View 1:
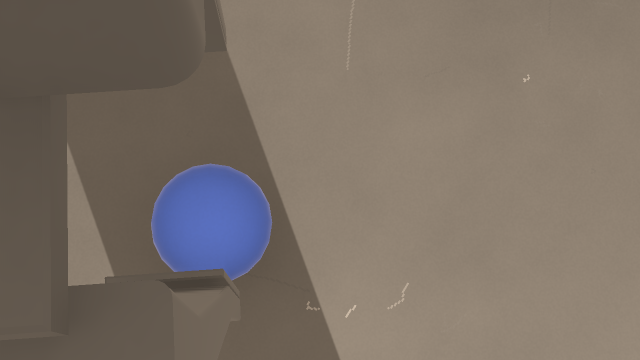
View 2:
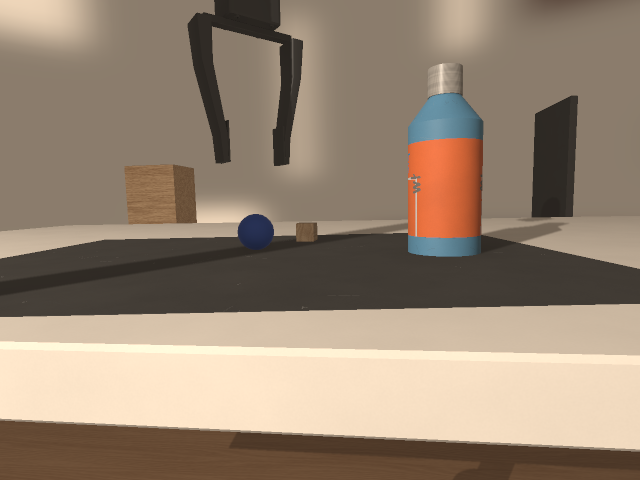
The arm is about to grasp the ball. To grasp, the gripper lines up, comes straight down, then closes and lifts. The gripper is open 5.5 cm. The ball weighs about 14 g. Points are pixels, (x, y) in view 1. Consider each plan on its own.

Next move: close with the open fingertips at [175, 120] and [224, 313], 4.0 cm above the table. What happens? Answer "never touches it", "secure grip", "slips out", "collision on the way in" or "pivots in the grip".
never touches it

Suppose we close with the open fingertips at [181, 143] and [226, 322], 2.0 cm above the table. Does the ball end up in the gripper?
Yes

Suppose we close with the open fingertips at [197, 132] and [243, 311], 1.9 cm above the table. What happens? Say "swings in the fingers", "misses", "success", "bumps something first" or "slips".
success
